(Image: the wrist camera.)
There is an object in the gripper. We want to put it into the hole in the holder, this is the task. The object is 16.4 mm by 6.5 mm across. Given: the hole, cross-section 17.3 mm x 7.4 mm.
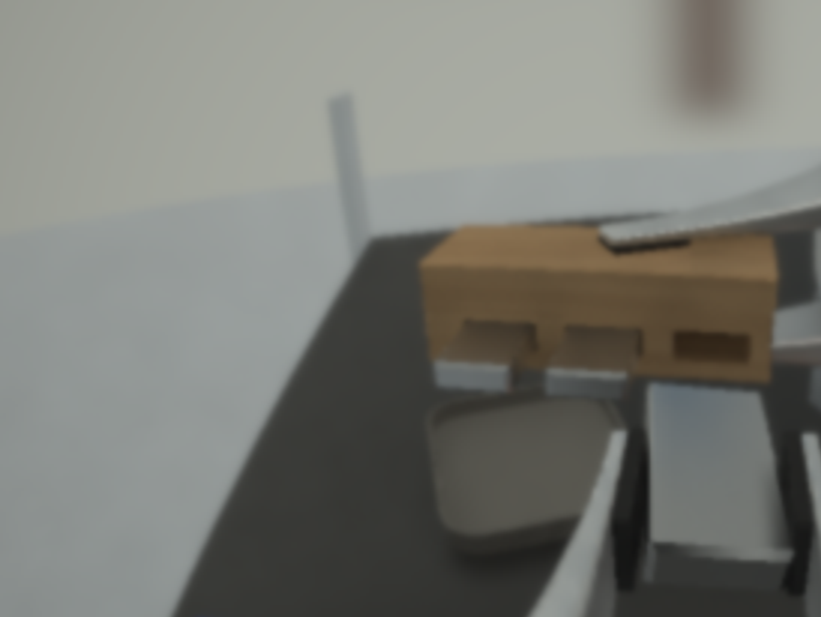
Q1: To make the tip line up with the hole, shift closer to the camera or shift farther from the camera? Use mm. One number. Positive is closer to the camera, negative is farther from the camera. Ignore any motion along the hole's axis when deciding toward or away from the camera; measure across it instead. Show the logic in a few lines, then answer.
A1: Tip at (701, 403), hole at (711, 347)
Gap along the axis ≈ 53.6 mm
Pushed straight in, it lands at (713, 277)
Its miss has a component of 70.0 px closer to the camera
Scale that way ≈ 4.28 px/mm
Offset = 70.0 / 4.28 = 16.4 mm
So: -16.4
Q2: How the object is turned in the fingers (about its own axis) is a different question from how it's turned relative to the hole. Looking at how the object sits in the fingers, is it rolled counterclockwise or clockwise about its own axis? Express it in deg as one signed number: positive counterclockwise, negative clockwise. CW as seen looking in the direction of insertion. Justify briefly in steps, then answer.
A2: Across its tip, its midline runs from (650, 399) to (751, 407)
Square in the fingers, that would run from (650, 404) to (752, 402)
So it's rolled about 8° clockwise
So: -8
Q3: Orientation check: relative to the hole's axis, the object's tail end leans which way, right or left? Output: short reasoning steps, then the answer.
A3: Tip at (701, 403)
30 mm back along its center line: (716, 540)
If it were straight, that would be at (688, 532)
The difference has a component of 28.6 px right
At about 8.68 px/mm, that's 28.6 / 8.68 = 3.3 mm
Its tail end leans asin(3.3 / 30) = 6° that way, so its tip points left
So: right
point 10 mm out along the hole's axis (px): (709, 368)
